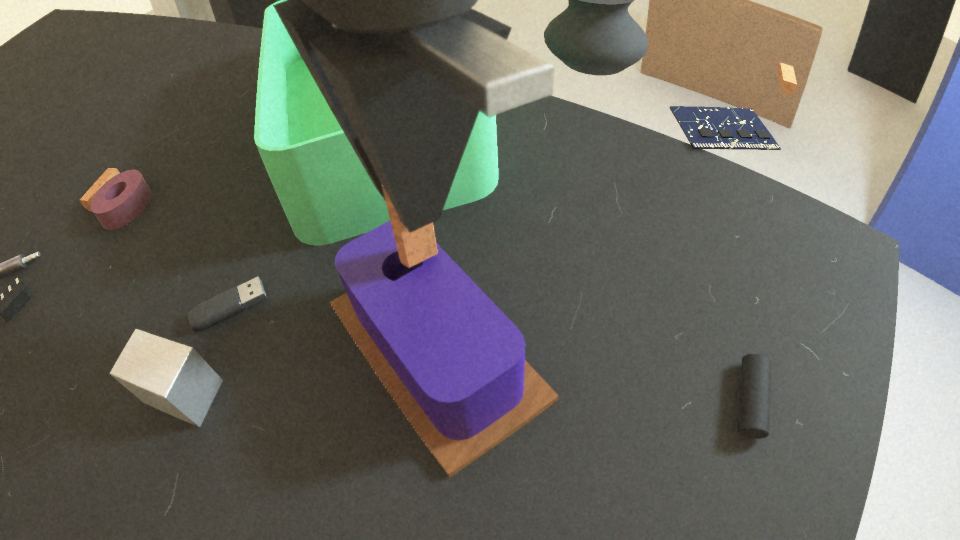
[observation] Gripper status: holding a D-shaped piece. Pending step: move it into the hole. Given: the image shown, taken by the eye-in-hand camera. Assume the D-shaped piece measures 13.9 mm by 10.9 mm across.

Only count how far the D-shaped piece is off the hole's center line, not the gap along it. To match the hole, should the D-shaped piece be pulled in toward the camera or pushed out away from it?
Pulled in

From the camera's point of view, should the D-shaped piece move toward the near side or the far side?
Toward the near side.

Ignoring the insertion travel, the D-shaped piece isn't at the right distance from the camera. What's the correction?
Bring it closer to the camera.

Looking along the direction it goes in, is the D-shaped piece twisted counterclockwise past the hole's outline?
No.

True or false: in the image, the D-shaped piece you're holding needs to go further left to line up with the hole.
True

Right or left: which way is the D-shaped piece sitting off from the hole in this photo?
right

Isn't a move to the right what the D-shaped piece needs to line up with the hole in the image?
No
